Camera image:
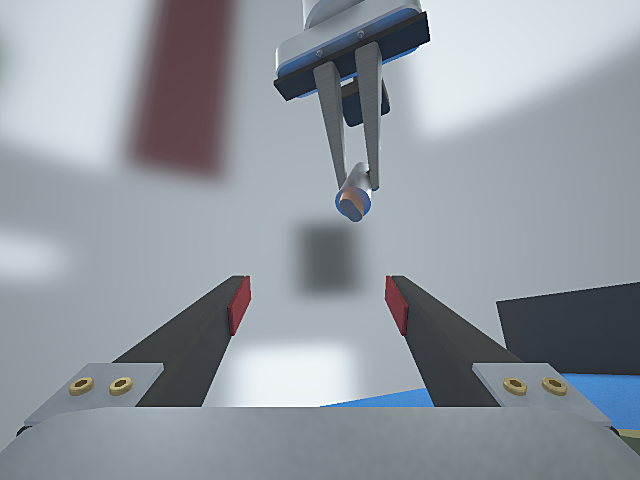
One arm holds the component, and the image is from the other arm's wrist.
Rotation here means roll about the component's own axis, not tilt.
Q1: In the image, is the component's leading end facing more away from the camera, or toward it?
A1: toward
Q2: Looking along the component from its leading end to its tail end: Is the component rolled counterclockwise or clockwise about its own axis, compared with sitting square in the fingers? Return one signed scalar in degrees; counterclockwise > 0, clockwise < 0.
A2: +17
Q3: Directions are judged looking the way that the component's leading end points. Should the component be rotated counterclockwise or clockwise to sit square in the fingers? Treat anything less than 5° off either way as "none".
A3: counterclockwise
